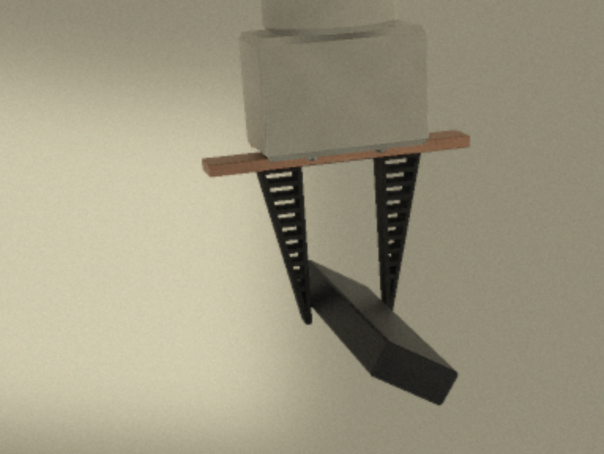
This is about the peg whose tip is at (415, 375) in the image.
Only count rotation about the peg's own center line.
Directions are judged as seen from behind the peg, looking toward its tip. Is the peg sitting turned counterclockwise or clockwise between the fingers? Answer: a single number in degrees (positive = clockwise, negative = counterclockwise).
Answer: -32
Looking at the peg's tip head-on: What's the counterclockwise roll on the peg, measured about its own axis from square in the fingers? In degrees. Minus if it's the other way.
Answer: -32
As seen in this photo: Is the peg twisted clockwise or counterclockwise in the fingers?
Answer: Clockwise
